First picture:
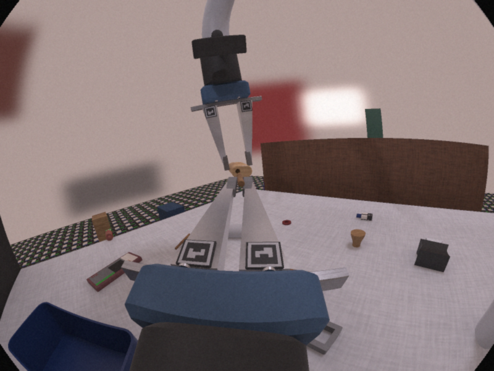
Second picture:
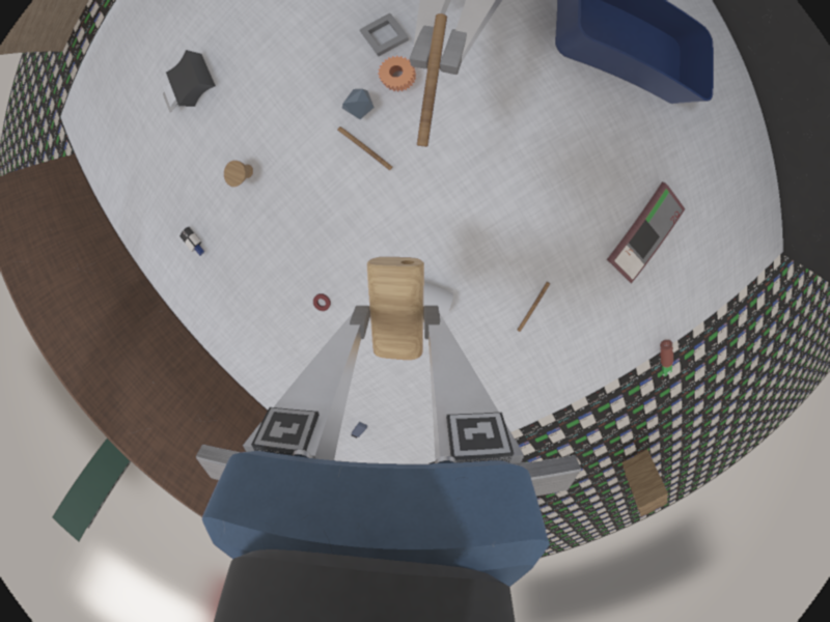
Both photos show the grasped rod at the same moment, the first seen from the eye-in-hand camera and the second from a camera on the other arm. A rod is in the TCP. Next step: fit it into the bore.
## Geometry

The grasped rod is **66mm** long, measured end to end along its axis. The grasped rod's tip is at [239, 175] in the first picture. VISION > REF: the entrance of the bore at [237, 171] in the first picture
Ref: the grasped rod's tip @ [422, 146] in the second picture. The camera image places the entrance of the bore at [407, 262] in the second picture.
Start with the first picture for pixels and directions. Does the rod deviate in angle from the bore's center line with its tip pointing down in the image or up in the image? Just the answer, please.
Down
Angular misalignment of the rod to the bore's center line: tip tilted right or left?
Right
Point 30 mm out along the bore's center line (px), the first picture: [241, 174]
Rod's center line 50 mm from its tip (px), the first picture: [240, 180]
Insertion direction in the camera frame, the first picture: [-0.21, -0.21, 0.95]
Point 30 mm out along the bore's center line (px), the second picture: [407, 204]
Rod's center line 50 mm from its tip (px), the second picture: [437, 45]
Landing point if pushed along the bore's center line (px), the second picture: [421, 265]
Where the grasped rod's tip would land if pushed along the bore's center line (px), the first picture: [232, 168]
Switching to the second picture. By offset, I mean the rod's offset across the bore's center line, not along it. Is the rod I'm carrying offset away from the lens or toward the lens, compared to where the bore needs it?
It's offset toward the lens.
